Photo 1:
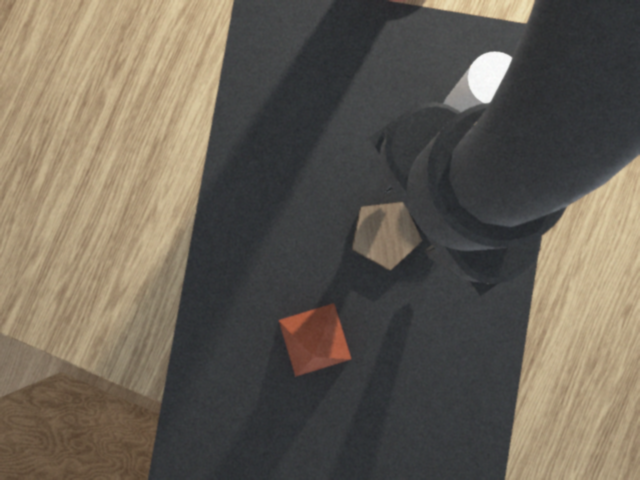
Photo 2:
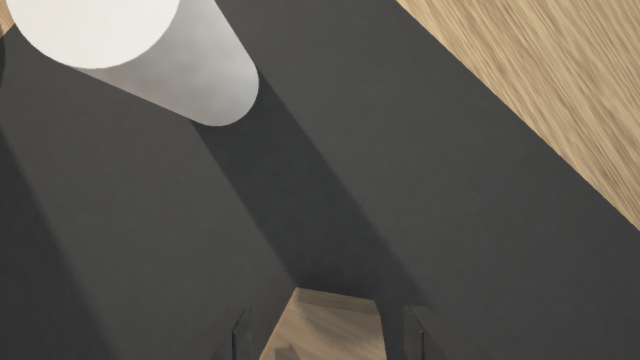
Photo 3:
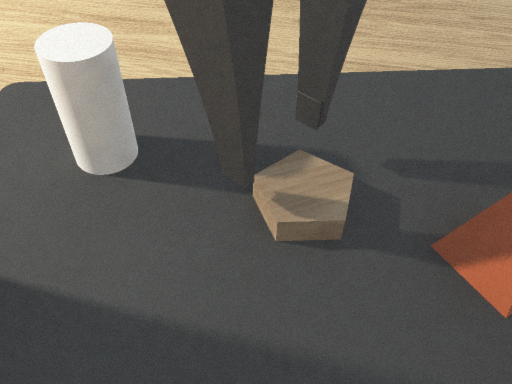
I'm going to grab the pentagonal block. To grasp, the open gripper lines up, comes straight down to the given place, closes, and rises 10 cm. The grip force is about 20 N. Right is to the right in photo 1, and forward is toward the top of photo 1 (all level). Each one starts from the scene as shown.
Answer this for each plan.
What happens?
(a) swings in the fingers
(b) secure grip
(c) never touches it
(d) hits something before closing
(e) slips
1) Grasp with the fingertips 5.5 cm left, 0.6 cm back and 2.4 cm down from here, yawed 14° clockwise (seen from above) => d
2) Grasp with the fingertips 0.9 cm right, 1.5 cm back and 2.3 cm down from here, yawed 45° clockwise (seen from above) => e
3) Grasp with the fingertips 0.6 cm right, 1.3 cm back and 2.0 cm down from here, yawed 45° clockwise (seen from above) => e
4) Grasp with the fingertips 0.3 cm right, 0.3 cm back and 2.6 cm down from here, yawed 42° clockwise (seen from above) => d
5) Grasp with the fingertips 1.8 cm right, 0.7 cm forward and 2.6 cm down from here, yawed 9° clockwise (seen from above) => c
